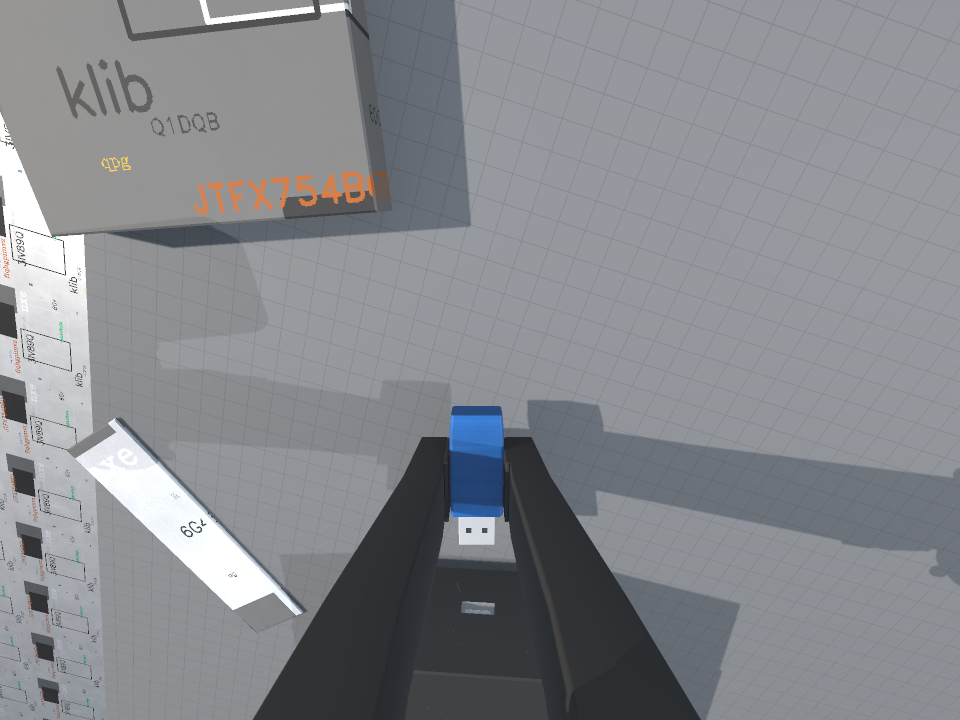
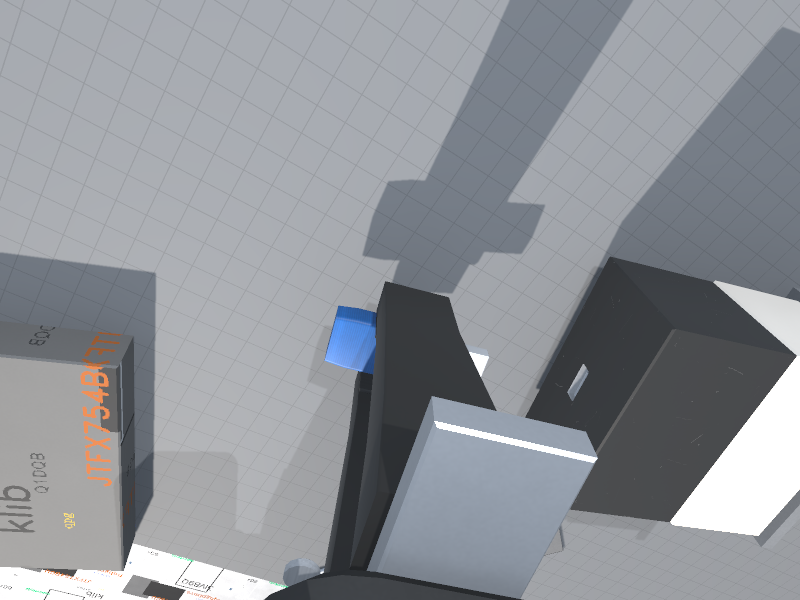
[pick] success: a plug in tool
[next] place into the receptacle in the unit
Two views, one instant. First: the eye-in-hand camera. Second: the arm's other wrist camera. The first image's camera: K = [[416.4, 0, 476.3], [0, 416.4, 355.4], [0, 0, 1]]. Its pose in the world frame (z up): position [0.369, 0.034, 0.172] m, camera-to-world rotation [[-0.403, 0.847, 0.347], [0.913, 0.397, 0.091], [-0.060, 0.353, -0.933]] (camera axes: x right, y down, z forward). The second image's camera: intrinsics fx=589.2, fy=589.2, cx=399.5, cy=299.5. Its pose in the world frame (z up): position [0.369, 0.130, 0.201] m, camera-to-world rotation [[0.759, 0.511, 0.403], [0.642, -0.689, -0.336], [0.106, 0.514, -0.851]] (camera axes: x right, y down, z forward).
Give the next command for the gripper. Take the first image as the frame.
Tilt the plug's rear end 7 degrees toward the camera, pivoting on its tip. Roll it 3 degrees clockwise, as seen from its rear end. Shift the plug 0.7 mm right and 1.5 mm away from the camera. Then push it straight in.
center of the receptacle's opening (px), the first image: (477, 608)
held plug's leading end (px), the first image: (476, 540)
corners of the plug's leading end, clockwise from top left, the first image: (459, 536), (494, 536), (494, 545), (458, 545)
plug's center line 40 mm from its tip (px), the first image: (476, 431)
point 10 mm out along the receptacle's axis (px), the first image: (478, 588)
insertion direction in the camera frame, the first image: [-0.01, 0.93, 0.35]
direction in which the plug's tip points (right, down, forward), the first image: [0.00, 0.97, 0.24]
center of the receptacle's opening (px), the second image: (577, 382)
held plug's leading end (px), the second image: (482, 369)
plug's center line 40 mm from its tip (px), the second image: (354, 338)
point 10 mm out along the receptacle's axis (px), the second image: (550, 377)
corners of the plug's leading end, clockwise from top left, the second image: (487, 349), (489, 357), (476, 389), (474, 381)
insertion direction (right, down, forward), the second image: [0.95, 0.20, 0.24]
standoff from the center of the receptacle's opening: 33.6 mm
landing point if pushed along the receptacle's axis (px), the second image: (578, 387)
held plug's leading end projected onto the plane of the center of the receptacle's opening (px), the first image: (475, 611)
